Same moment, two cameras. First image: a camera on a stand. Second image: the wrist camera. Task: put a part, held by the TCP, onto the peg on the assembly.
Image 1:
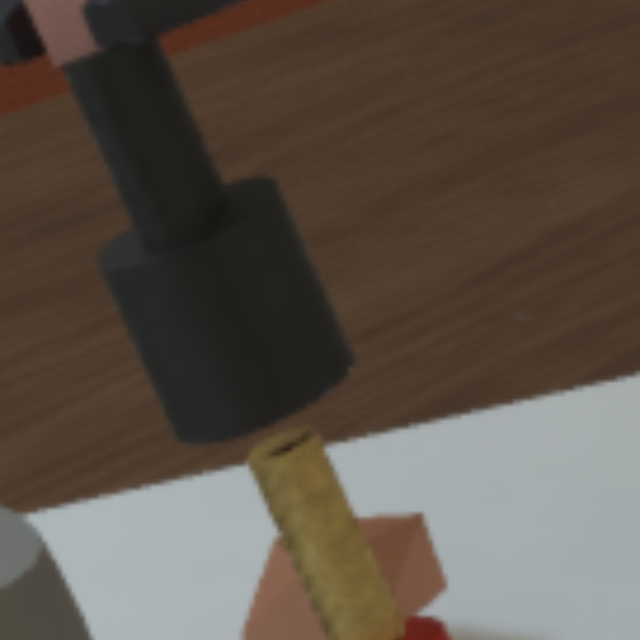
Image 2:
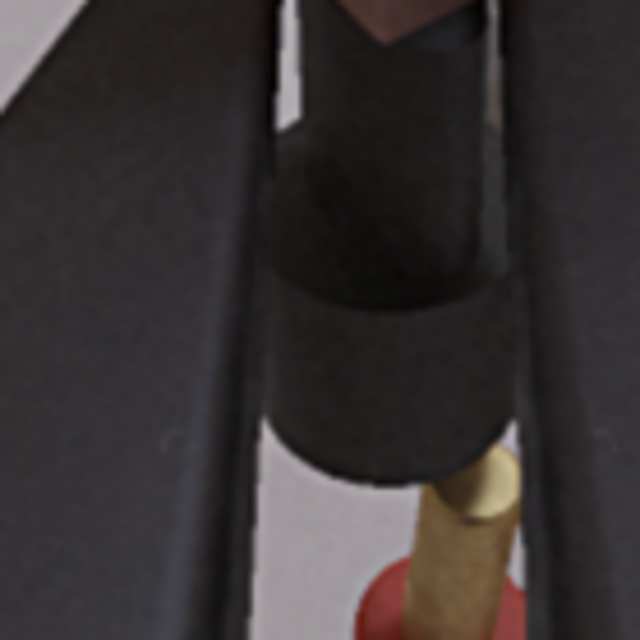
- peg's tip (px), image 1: [279, 440]
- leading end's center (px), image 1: [265, 397]
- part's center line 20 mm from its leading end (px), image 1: [184, 217]
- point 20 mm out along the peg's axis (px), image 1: [198, 260]
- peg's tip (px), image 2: [475, 477]
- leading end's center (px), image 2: [389, 377]
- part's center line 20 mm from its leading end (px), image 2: [389, 191]
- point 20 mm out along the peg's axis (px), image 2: [505, 316]
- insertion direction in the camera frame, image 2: [-0.07, 0.71, 0.70]
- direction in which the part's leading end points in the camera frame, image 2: [0.00, 0.75, 0.66]
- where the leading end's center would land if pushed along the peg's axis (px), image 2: [383, 423]
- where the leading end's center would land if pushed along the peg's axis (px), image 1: [291, 453]
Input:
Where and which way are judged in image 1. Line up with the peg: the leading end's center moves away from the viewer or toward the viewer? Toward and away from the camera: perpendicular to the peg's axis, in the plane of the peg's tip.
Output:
away
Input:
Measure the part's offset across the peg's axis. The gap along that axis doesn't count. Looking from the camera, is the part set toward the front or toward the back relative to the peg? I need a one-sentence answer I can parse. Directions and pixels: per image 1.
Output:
It is set toward the front.
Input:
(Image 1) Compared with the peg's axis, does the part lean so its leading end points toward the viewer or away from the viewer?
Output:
away
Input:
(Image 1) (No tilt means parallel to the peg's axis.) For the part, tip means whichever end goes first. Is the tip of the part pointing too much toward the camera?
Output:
No
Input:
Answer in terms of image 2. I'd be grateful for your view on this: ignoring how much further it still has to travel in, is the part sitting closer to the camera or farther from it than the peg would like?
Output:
farther
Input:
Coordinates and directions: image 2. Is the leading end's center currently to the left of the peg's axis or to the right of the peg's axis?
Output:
left
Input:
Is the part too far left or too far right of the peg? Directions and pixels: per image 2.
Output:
left
